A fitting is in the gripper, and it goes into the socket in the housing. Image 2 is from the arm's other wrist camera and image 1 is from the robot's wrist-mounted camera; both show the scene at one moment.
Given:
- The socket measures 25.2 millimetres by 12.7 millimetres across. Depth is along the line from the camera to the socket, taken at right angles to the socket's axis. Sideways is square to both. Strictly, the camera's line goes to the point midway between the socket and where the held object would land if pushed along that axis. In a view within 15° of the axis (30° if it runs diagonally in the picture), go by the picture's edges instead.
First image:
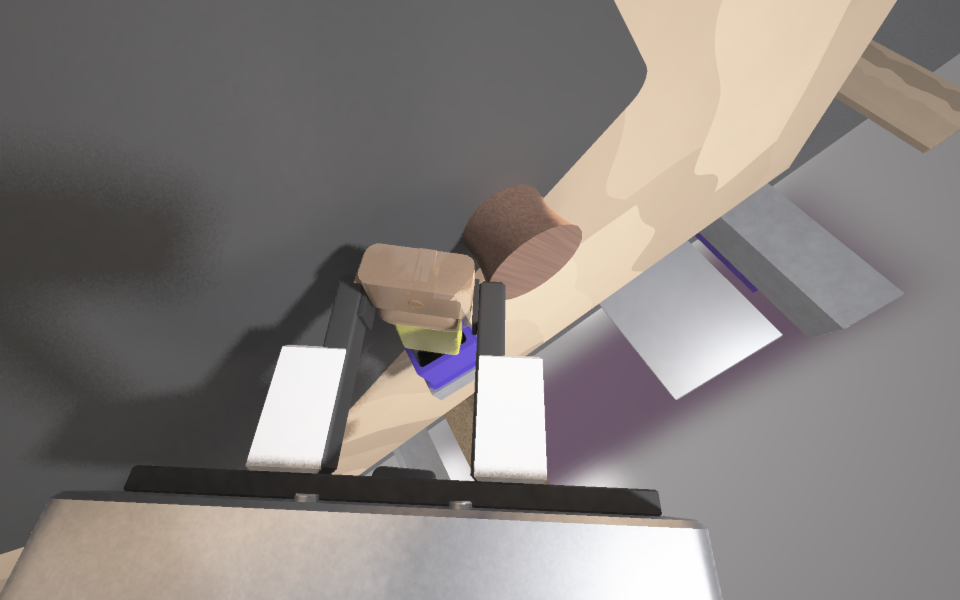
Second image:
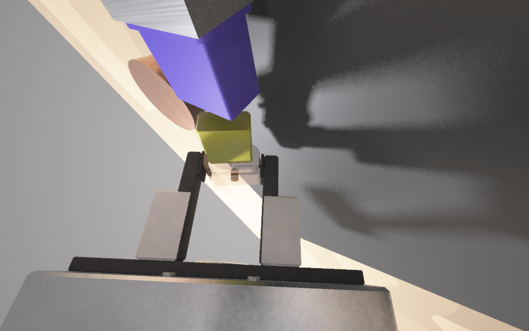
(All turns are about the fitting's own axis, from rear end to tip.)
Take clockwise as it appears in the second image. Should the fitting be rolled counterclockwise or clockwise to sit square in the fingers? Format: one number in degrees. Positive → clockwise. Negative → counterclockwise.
6
